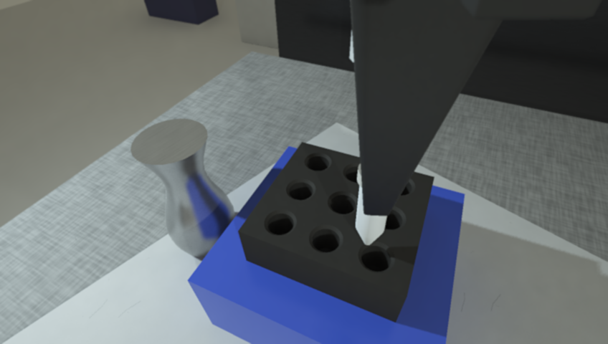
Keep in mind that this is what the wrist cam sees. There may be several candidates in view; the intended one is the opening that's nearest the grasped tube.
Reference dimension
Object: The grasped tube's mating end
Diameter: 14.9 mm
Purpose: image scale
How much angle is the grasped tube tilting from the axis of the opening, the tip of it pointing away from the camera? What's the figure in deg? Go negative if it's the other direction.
-4
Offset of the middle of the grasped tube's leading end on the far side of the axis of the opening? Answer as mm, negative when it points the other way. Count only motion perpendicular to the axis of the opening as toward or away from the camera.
4.3
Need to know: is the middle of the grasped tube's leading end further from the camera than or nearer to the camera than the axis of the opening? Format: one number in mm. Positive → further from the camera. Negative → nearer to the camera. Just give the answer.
4.3
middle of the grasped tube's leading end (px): (367, 242)
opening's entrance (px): (376, 256)
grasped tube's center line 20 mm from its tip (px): (371, 217)
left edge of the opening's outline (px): (361, 252)
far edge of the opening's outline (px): (378, 244)
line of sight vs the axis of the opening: 33°
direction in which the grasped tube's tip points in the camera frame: [0.03, 0.77, 0.63]
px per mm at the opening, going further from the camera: 1.6
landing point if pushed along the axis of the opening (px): (366, 247)
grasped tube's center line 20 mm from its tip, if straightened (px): (371, 220)
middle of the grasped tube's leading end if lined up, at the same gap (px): (377, 252)
